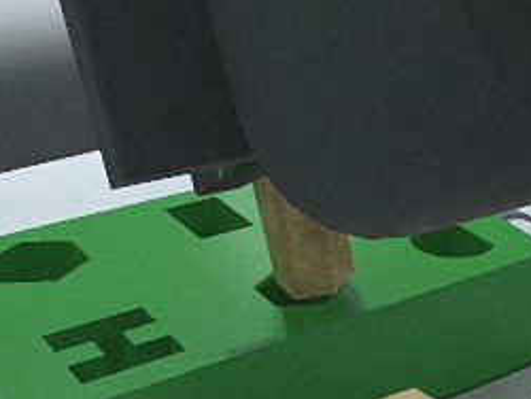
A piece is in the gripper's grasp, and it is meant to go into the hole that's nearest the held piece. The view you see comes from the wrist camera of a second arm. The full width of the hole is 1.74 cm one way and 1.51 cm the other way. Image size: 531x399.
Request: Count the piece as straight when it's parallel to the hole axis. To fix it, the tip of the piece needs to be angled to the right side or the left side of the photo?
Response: It needs to be angled to the left side.
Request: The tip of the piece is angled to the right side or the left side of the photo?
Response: It is angled to the right side.
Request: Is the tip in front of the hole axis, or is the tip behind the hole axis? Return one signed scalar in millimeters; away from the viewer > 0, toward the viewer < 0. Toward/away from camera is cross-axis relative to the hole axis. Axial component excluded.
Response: 0
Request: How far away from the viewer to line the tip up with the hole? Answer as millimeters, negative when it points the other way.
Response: 0
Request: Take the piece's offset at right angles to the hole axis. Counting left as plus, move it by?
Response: 3 mm
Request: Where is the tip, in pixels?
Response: (315, 279)
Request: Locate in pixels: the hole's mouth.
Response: (299, 286)
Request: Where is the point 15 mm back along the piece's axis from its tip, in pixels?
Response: (302, 217)
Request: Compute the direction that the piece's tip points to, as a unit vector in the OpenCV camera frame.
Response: [0.11, 0.82, 0.56]
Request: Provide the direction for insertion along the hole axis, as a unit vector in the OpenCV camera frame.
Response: [-0.02, 0.89, 0.46]
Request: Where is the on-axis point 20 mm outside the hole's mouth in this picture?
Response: (295, 196)
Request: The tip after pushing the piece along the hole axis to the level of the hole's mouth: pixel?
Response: (316, 285)
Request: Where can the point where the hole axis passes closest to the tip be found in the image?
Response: (299, 280)
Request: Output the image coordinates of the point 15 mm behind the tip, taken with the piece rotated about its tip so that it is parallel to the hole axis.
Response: (313, 212)
